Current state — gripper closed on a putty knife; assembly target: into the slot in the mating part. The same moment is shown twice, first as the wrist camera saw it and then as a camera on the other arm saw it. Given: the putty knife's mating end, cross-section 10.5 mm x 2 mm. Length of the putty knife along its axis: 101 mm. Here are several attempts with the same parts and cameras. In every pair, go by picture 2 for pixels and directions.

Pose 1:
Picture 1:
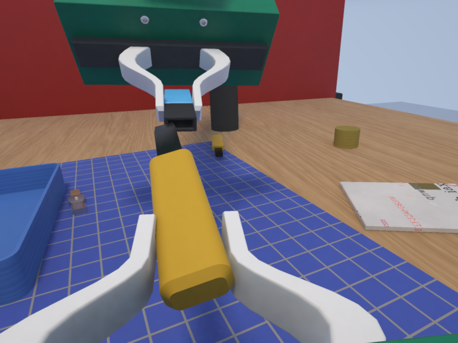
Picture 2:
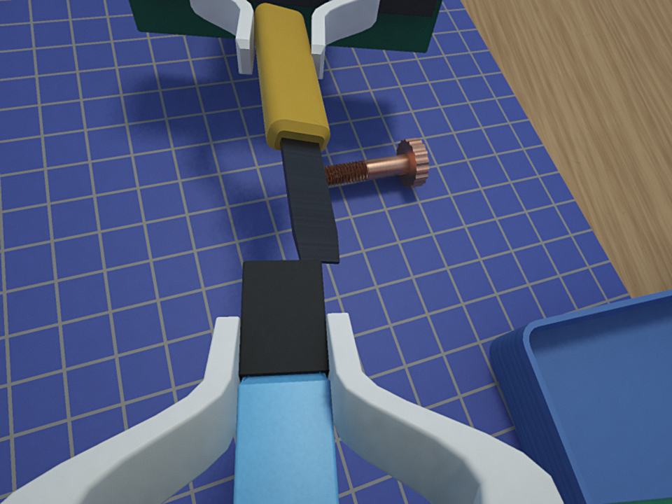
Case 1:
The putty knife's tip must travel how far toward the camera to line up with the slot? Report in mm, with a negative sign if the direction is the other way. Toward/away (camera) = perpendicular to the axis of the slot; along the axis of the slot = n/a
0
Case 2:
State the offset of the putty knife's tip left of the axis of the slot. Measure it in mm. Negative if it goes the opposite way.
-8
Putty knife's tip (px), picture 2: (320, 262)
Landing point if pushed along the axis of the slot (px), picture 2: (320, 267)
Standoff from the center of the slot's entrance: 1 mm

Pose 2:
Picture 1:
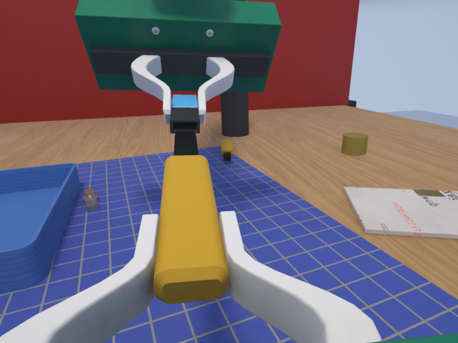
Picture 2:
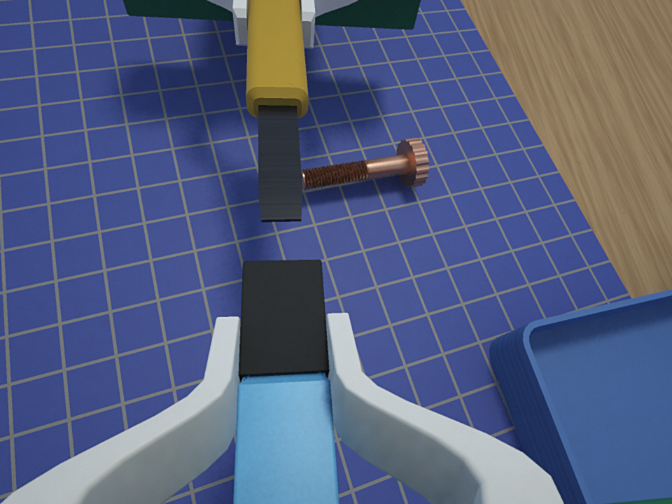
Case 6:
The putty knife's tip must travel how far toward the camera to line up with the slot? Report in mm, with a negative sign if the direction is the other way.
-2
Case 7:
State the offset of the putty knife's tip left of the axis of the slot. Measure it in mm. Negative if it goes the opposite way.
0
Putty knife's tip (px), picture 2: (281, 220)
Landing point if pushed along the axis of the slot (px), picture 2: (282, 264)
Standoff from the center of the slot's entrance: 12 mm

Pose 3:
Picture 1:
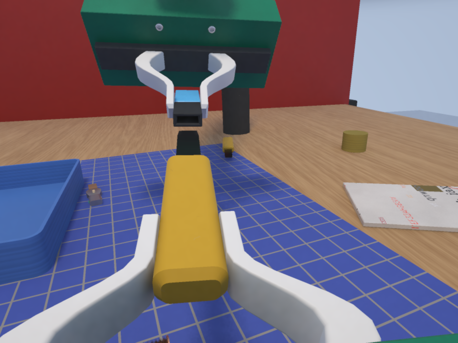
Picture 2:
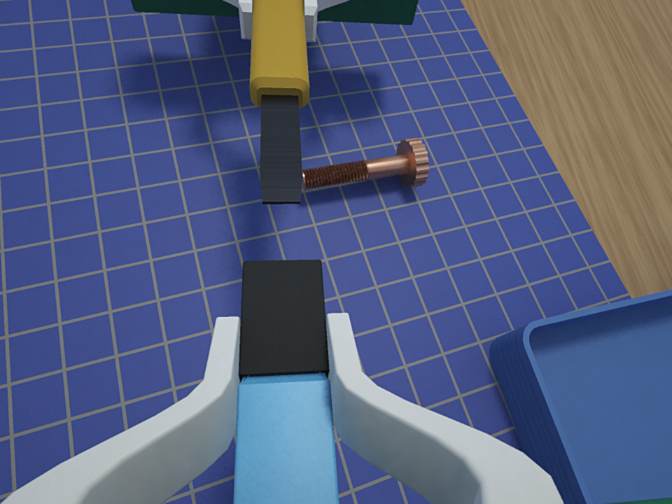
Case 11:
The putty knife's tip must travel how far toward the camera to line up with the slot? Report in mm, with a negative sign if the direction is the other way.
0
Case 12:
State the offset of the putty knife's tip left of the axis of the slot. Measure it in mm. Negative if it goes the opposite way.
0
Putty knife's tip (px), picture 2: (281, 202)
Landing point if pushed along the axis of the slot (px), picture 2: (282, 268)
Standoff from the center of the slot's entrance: 18 mm

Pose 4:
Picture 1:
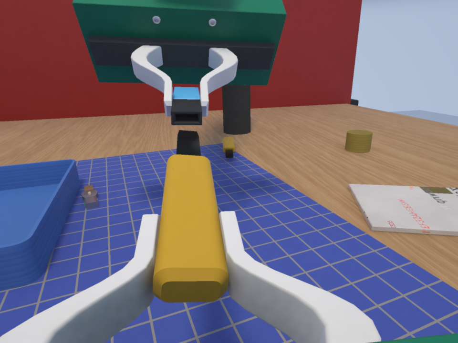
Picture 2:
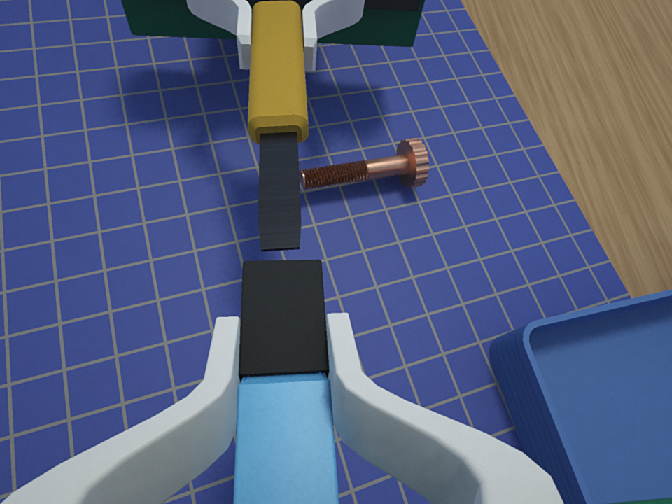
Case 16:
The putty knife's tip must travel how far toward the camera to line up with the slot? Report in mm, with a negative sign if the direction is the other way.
4
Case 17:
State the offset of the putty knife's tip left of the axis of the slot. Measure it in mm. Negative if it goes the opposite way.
0
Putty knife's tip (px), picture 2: (280, 249)
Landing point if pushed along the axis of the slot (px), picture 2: (280, 278)
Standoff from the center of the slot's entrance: 8 mm
